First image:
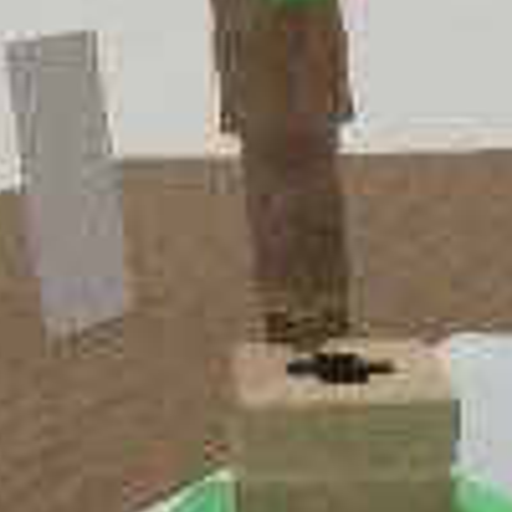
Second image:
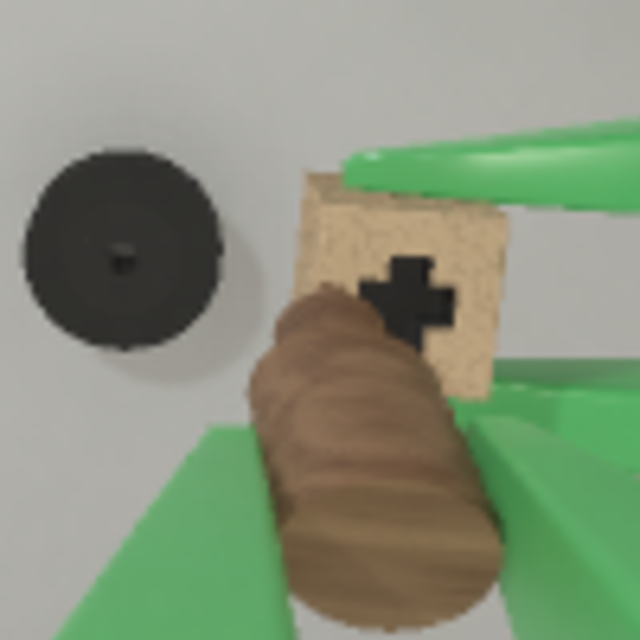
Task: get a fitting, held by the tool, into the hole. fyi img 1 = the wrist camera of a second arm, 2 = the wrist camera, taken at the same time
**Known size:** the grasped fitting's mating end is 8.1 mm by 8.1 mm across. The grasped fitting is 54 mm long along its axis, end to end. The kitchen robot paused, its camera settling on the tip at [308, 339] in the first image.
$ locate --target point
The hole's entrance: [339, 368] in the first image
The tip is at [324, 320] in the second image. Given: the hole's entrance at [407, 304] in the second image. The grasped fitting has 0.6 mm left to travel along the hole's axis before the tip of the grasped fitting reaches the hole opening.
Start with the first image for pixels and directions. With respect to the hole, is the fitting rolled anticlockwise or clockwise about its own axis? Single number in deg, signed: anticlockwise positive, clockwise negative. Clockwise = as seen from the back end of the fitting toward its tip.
-4
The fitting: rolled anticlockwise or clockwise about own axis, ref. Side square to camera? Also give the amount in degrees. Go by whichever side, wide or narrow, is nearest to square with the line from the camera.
Can't tell exactly from this view: somewhere between 10° clockwise and 19° anticlockwise. A closer look or another angle would help.
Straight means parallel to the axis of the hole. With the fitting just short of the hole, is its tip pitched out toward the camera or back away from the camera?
Back away from the camera
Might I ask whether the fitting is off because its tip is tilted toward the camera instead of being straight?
No
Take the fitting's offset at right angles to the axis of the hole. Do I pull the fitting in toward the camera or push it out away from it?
Pull it in toward the camera, 7.8 mm.
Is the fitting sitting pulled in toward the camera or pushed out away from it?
Pushed out away from the camera, 7.8 mm.
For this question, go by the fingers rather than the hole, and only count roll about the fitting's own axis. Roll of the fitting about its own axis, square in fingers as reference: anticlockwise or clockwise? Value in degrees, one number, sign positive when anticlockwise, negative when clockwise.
-10
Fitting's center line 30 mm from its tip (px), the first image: [279, 35]
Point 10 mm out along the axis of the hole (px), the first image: [342, 264]
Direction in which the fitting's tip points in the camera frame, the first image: [0.10, 0.99, -0.01]
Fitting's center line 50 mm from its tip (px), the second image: [384, 535]
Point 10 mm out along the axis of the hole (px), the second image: [419, 325]
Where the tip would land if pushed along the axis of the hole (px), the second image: [324, 319]
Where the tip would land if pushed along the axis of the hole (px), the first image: [308, 345]
